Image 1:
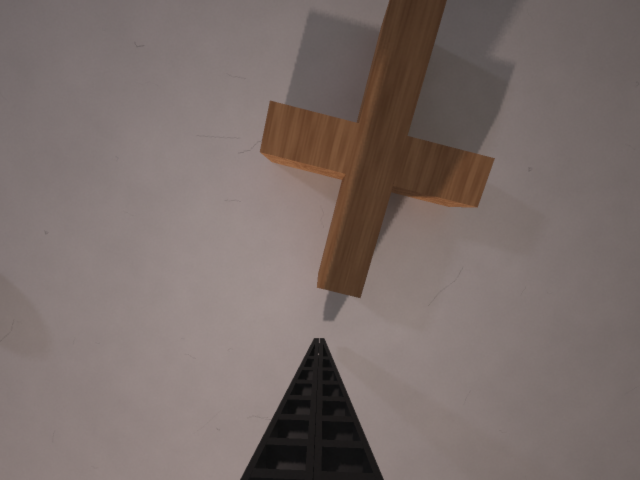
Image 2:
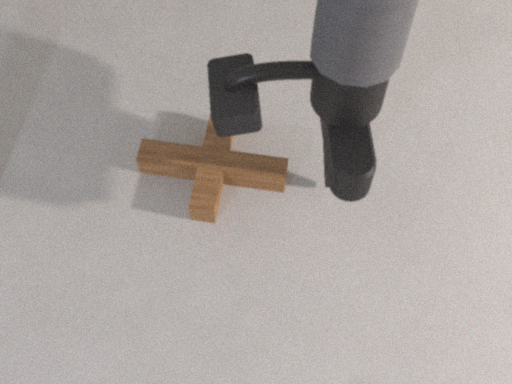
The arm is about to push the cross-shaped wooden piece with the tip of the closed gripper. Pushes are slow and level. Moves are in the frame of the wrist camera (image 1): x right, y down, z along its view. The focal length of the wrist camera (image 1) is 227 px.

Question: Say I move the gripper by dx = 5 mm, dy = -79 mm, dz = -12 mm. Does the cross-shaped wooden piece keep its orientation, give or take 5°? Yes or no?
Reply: No

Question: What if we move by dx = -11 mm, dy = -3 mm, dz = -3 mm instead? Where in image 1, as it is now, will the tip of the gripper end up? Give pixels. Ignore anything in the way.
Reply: [300, 342]
